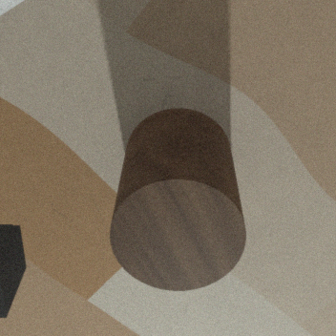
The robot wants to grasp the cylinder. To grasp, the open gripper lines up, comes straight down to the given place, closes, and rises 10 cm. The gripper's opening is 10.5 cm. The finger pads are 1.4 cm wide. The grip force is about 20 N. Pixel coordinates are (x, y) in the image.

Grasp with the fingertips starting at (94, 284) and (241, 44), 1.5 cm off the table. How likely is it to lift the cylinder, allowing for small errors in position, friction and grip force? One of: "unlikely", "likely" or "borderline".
likely
